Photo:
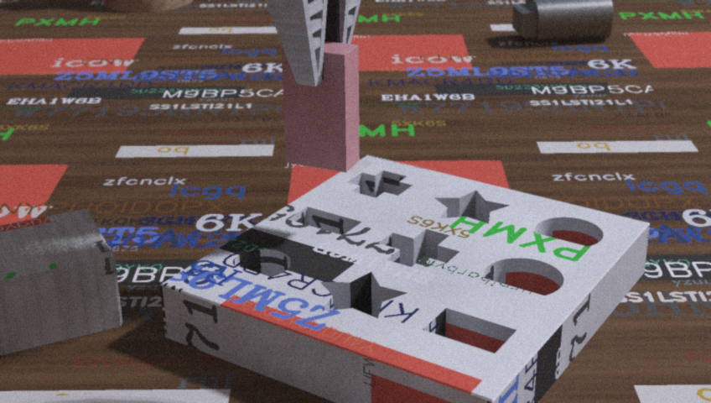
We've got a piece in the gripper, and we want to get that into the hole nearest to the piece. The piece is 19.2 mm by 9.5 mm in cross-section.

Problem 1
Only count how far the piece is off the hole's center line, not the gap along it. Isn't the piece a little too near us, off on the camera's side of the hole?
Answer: Yes

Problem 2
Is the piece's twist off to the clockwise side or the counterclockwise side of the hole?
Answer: counterclockwise

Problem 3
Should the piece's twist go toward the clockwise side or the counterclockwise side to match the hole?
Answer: clockwise

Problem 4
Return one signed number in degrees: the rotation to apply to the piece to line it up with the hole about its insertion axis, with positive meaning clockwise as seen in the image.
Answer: 10
